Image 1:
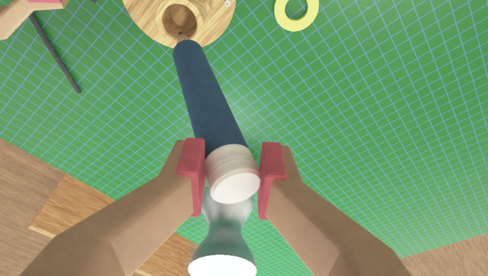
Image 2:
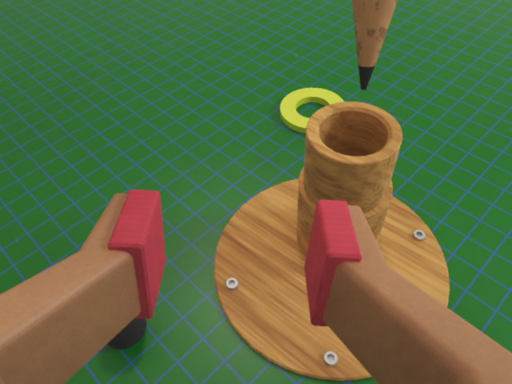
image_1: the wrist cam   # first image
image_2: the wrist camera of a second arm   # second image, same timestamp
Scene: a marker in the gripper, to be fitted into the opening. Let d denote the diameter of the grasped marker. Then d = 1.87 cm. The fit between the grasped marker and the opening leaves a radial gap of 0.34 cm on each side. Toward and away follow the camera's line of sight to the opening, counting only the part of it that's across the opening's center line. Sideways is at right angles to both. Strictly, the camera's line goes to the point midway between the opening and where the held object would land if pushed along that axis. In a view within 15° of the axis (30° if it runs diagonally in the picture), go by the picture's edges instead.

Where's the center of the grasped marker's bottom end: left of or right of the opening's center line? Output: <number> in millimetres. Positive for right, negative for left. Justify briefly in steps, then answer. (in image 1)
Leading end at [180, 33], opening at [179, 22]
Gap along the axis ≈ 15.4 mm
Pushed straight in, it lands at [184, 26]
Its miss has a component of 6.0 px right
Scale that way ≈ 1.46 px/mm
Offset = 6.0 / 1.46 = 4.1 mm
Answer: 4.1
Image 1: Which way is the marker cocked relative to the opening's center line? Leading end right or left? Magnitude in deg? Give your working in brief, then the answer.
Leading end at [180, 33]
50 mm back along its center line: [192, 67]
If it were straight, that would be at [163, 63]
The difference has a component of 27.2 px right
At about 1.88 px/mm, that's 27.2 / 1.88 = 14.5 mm
Its back end leans asin(14.5 / 50) = 17° that way, so its leading end points left
Answer: left, 17 degrees
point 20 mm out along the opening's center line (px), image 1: [173, 31]
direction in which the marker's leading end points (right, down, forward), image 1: [-0.31, -0.66, 0.68]
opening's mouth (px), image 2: [353, 130]
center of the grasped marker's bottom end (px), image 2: [363, 89]
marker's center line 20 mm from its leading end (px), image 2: [370, 28]
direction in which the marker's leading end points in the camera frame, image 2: [0.01, 0.86, 0.51]
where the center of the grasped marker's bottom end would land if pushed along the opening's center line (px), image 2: [357, 123]
